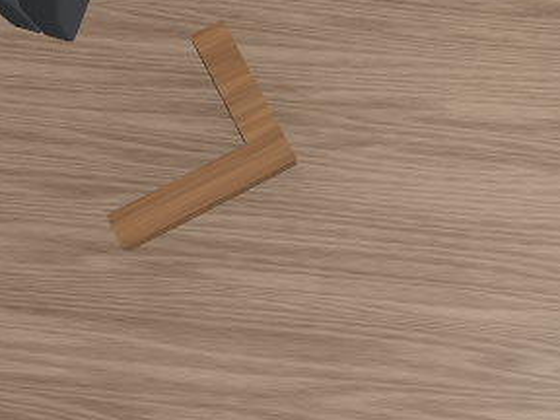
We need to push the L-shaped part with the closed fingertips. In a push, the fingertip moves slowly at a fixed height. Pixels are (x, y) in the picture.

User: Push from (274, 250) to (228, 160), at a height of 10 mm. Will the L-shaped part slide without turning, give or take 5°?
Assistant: Yes.
